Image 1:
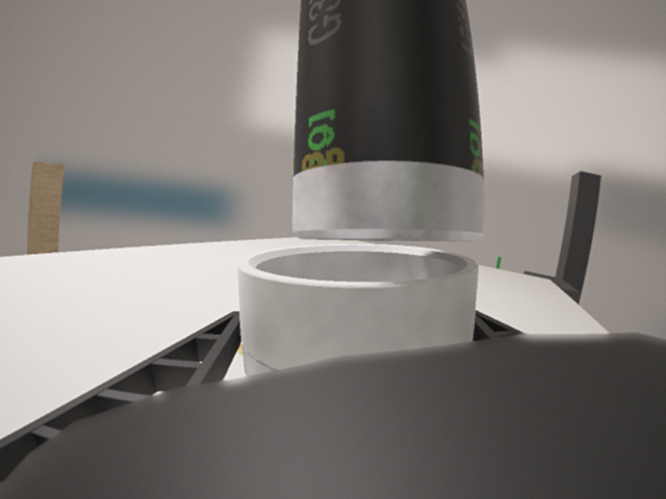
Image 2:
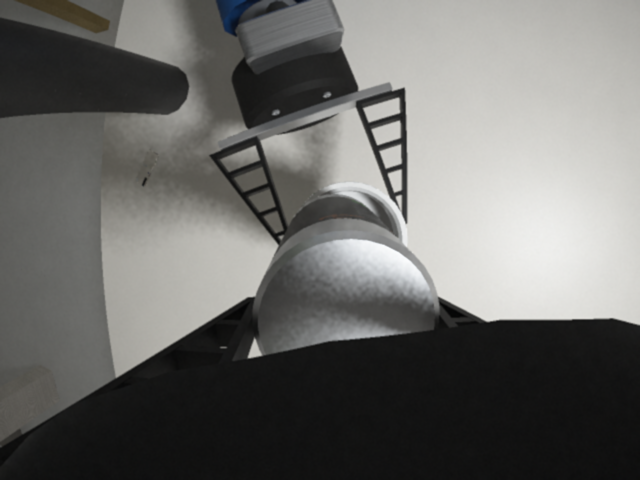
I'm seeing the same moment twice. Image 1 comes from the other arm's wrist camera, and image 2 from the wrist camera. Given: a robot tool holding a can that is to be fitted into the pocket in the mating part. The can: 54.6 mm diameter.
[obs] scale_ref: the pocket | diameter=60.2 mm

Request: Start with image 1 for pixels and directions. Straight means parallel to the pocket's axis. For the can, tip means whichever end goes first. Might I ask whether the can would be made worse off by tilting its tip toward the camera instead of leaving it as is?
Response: Yes
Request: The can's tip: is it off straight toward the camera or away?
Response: Toward, by 7°.
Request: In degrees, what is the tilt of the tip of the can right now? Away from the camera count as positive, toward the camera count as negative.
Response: -7°
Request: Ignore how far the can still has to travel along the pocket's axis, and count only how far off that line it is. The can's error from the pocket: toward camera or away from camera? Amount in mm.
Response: Toward camera, 2.5 mm.
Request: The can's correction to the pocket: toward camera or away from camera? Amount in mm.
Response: Away from camera, 2.5 mm.
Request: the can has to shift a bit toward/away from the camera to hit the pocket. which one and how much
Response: away, 2.5 mm
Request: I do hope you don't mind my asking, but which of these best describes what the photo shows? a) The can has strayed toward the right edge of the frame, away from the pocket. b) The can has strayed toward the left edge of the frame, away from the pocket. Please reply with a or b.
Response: a
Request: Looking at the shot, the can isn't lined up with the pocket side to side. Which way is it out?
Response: Right
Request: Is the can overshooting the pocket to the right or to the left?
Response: right
